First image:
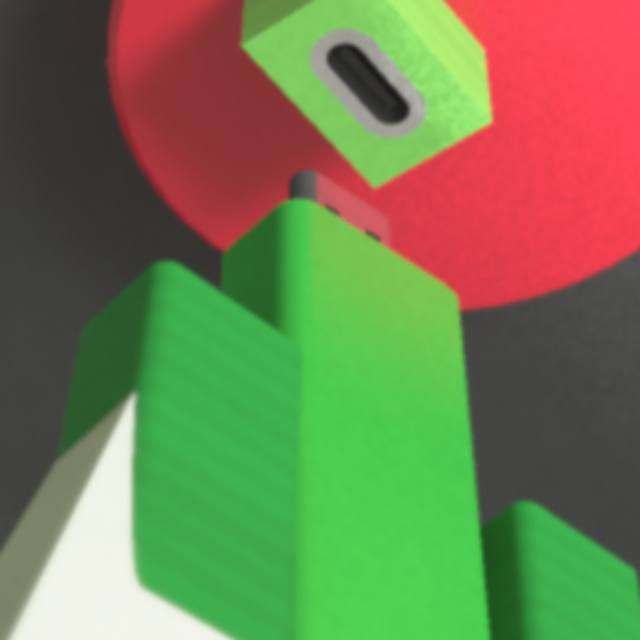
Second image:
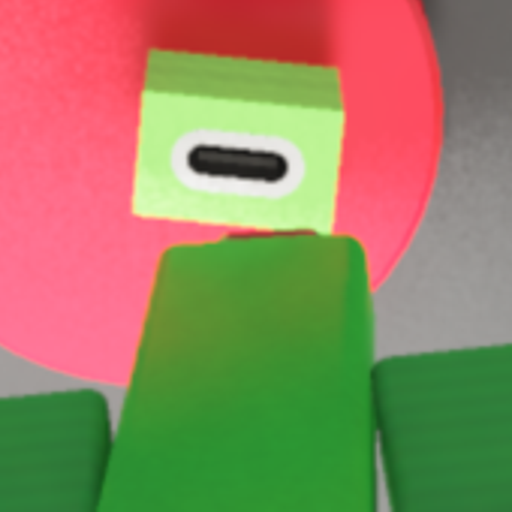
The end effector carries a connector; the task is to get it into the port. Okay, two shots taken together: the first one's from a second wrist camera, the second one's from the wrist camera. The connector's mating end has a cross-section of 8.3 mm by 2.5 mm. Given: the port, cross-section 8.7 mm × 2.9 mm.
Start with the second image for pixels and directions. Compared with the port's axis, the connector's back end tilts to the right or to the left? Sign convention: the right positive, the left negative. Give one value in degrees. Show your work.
Leading end at (269, 244)
30 mm back along its center line: (245, 469)
If it were straight, that would be at (276, 482)
The difference has a component of 30.4 px to the left
At about 16.84 px/mm, that's 30.4 / 16.84 = 1.8 mm
Its back end leans asin(1.8 / 30) = 3° that way, so its leading end points to the right
Final answer: -3

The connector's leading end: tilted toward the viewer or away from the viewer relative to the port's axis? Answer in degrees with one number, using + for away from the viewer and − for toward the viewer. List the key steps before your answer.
If it were straight, the connector would be seen about 27° from end-on
It's seen about 25° from end-on
Its back end leans 27 - 25 = 2° toward the viewer, so its leading end points away from the viewer
Final answer: +2

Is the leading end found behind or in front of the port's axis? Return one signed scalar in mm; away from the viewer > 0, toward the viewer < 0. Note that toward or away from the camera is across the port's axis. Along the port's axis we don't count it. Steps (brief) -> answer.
The second image: leading end at (269, 244), port at (237, 163)
The first image: leading end at (339, 202), port at (368, 84)
Let g be the gap along the axis, d the offset away from the second image's camera, and s the offset to the right in the second image
s ≈ 2.5 mm
In the second image it looks 5.8 mm out along the axis: 0.41 g + 0.91 d - 0.02 s = 5.8
In the first image it looks 7.9 mm out along the axis: 0.58 g - 0.53 d - 0.62 s = 7.9
Solving: g = 15.7 mm, d = -0.6 mm
Final answer: -0.6

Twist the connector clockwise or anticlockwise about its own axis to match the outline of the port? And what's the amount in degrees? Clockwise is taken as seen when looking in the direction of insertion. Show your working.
Across its leading end, its midline runs from (216, 247) to (324, 240)
Matched to the port, that would run from (216, 236) to (324, 251)
So it's rolled about 12° anticlockwise
Final answer: 12° clockwise

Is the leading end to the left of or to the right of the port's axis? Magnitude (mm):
2.5 mm right

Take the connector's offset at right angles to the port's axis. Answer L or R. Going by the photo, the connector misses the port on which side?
R
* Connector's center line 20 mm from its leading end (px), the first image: (346, 429)
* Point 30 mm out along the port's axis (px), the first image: (374, 365)
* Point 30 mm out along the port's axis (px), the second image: (235, 353)
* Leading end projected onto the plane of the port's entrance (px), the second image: (267, 156)
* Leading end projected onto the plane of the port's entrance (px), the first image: (339, 68)
